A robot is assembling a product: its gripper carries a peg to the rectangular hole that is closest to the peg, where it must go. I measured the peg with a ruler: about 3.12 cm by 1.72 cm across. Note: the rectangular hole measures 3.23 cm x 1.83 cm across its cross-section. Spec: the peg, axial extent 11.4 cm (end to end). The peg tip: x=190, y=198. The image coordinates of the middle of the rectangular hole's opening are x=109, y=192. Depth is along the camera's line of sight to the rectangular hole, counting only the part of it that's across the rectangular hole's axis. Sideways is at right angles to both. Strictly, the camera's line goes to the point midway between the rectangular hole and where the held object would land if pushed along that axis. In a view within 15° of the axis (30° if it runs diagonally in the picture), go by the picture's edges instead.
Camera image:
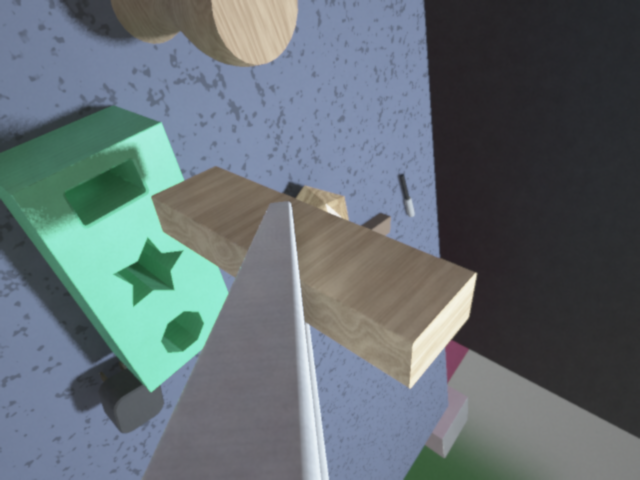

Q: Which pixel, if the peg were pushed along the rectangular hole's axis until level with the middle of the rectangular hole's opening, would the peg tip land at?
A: x=138, y=171
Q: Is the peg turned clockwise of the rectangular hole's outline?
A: Yes.
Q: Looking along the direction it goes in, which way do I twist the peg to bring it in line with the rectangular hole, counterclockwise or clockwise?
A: Twist it 5° counterclockwise.
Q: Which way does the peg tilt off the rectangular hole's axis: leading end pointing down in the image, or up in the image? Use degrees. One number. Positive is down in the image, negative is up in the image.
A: 0
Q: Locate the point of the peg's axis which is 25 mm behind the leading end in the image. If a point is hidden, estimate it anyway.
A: x=228, y=217
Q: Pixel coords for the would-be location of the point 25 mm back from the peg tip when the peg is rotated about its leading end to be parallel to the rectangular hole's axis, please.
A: x=228, y=217
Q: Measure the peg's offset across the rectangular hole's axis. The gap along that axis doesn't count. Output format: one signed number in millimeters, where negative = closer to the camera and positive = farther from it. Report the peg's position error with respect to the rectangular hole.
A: 6
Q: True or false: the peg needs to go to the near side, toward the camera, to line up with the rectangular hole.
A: True
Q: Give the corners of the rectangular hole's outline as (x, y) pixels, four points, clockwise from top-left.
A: x=64, y=193, x=132, y=158, x=148, y=192, x=85, y=227
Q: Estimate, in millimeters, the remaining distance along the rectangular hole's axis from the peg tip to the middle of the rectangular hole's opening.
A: 43 mm
